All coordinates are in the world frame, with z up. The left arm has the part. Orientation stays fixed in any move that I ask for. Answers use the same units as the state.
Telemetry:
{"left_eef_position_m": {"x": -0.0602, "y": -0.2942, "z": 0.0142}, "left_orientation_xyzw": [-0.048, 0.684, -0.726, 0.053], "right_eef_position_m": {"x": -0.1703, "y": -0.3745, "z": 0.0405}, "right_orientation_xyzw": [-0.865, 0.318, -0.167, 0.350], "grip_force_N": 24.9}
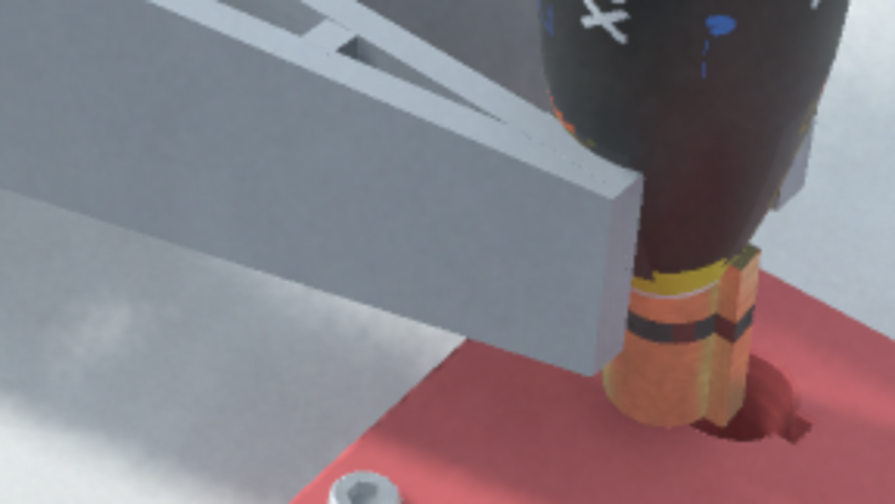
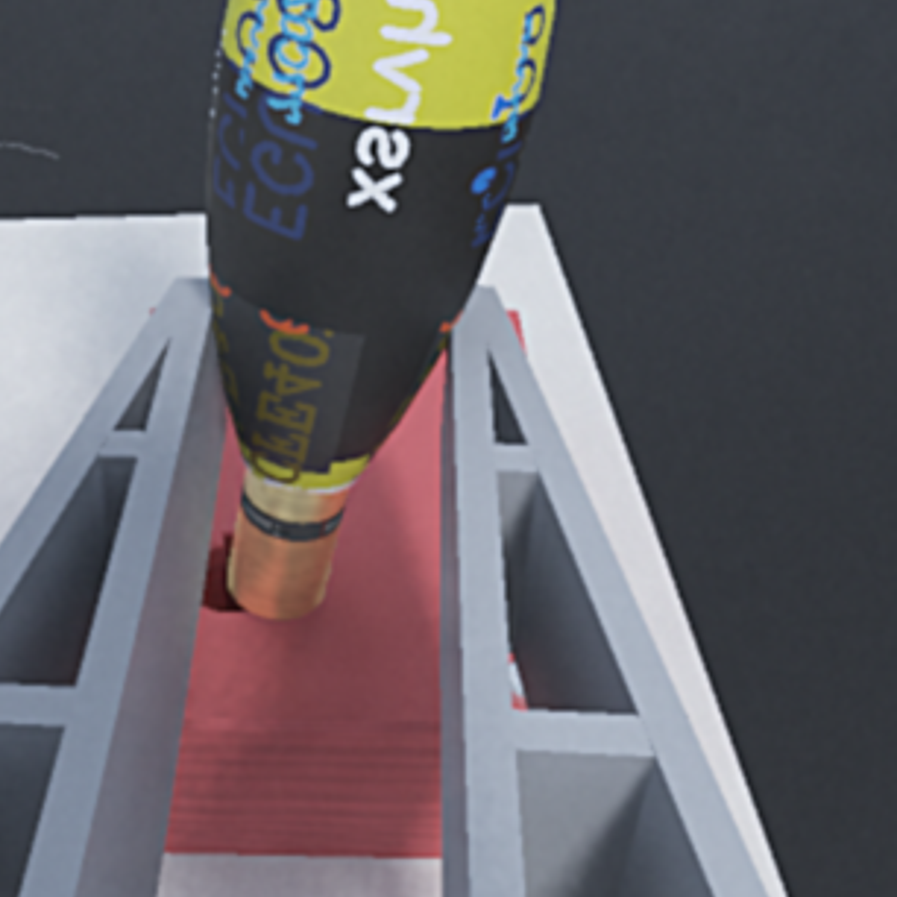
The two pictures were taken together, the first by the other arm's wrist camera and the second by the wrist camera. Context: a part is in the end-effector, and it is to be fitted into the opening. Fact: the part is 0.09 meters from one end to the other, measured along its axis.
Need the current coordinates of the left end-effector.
{"x": -0.0602, "y": -0.2942, "z": 0.0142}
